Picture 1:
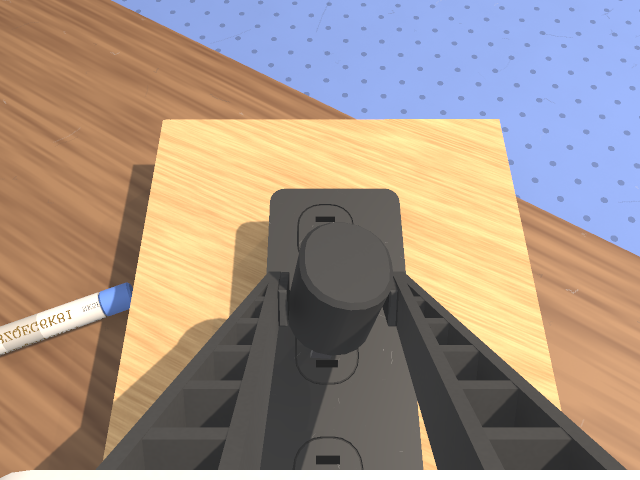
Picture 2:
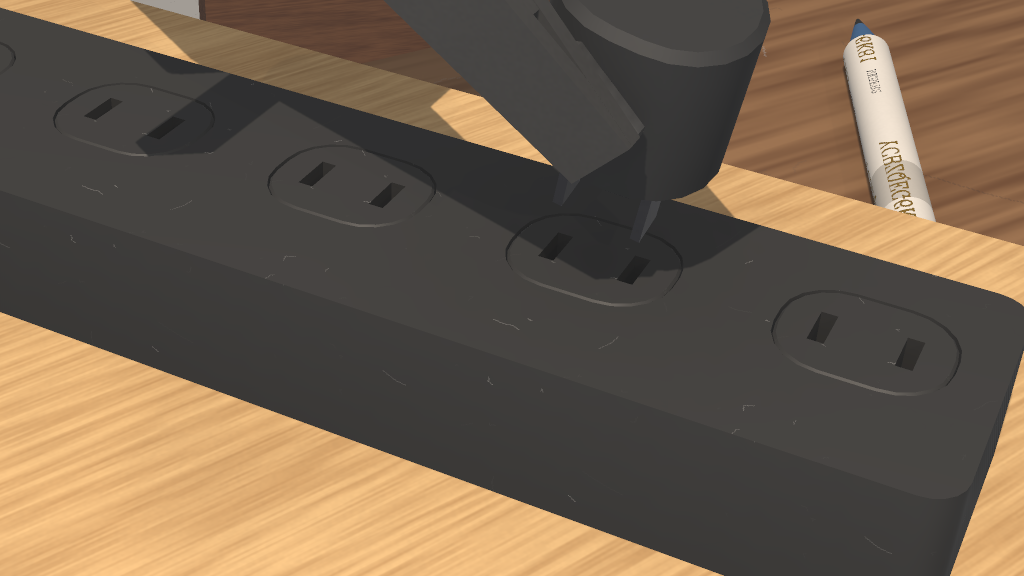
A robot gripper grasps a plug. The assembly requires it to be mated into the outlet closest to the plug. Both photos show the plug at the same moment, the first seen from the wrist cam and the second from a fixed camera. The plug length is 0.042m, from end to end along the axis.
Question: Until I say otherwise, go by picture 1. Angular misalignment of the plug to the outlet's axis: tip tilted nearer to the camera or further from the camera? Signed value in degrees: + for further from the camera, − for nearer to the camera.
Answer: -12

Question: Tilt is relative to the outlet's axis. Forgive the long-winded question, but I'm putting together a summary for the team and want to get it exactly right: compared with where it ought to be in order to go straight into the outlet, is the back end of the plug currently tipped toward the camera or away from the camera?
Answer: Away

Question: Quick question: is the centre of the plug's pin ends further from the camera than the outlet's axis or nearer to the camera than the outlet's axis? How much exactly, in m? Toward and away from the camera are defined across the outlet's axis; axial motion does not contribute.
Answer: Nearer, 0.0001 m

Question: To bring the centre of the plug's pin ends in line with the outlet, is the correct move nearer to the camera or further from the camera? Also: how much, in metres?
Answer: Further, 0.0001 m

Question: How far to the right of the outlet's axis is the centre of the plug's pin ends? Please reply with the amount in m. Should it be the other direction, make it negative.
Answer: -0.0023

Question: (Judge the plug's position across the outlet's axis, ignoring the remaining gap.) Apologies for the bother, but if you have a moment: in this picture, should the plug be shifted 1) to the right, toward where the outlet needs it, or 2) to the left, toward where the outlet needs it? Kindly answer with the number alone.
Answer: 1
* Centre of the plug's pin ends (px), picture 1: (319, 338)
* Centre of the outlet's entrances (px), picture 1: (326, 344)
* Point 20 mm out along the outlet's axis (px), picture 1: (327, 325)
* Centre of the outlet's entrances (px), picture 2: (594, 258)
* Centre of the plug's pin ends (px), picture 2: (603, 211)
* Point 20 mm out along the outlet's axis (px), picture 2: (604, 141)
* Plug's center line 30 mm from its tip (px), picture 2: (646, 58)
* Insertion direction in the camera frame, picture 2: [-0.05, 0.82, 0.58]
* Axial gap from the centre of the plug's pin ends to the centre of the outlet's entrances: 0.0070 m
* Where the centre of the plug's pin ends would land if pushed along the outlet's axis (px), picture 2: (600, 250)
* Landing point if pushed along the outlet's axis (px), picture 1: (319, 344)
